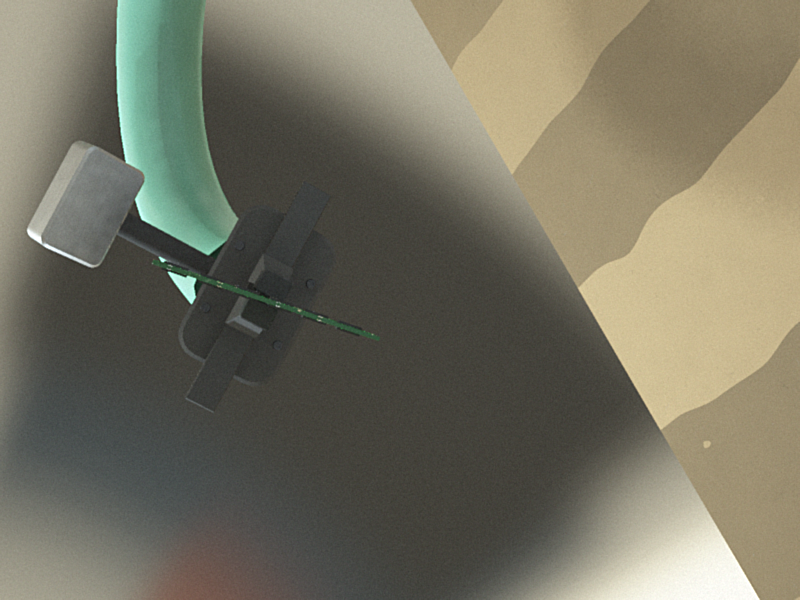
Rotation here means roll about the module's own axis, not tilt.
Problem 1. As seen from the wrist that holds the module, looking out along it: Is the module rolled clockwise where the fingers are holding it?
Yes

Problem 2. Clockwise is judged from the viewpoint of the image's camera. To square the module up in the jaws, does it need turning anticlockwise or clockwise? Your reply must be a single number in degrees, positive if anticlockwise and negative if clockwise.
-9
